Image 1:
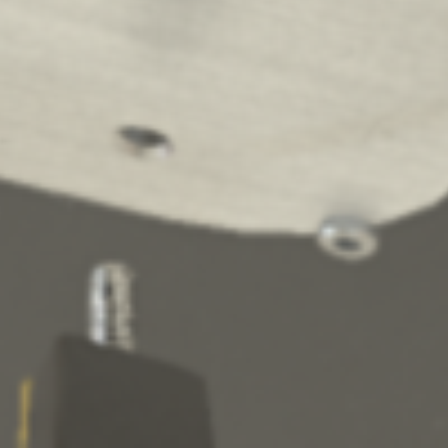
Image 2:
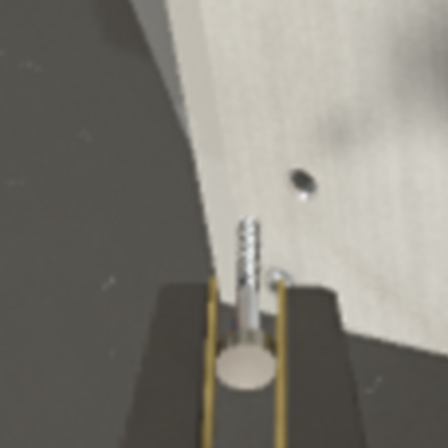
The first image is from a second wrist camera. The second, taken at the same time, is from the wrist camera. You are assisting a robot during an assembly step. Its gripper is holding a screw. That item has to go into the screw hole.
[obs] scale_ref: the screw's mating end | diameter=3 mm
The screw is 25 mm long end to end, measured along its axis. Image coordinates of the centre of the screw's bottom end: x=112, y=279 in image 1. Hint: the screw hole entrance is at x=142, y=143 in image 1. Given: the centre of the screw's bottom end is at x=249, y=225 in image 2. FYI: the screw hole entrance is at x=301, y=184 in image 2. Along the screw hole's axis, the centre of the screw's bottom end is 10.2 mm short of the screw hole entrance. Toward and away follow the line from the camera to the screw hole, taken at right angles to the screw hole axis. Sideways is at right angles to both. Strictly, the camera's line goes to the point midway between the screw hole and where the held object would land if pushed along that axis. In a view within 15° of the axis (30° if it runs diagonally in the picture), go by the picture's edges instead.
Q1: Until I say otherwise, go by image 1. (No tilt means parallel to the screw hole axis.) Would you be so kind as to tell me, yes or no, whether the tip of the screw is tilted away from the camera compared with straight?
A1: Yes
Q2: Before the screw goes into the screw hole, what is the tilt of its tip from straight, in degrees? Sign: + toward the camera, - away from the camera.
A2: -27°
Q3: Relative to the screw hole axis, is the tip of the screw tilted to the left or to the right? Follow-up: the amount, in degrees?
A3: 7 deg left
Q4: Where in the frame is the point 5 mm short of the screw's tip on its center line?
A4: x=112, y=323
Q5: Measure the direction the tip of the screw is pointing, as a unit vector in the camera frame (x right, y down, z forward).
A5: [-0.01, -0.64, 0.77]
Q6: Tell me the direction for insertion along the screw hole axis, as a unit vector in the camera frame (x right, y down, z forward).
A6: [0.17, -0.90, 0.41]
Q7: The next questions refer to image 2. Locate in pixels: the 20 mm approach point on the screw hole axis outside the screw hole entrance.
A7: x=226, y=273
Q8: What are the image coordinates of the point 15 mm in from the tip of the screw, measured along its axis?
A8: x=247, y=305
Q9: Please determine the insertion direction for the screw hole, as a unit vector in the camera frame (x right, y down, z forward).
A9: [0.45, -0.56, 0.70]
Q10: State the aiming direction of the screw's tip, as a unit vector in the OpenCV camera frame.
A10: [-0.01, -0.64, 0.77]
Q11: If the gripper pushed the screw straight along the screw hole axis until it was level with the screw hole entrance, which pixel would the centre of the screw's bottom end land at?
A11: x=286, y=181
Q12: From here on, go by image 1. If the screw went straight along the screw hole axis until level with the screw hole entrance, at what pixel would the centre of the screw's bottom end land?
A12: x=136, y=156
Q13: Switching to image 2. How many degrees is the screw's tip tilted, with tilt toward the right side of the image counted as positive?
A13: -24°
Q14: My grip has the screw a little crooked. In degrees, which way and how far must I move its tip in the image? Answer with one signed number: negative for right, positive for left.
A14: -24°
